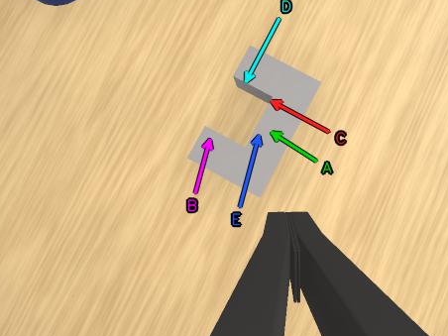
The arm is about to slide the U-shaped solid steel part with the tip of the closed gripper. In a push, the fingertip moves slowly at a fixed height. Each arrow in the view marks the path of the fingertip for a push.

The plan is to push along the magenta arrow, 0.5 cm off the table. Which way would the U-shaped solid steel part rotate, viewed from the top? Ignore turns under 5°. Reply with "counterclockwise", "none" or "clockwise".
clockwise
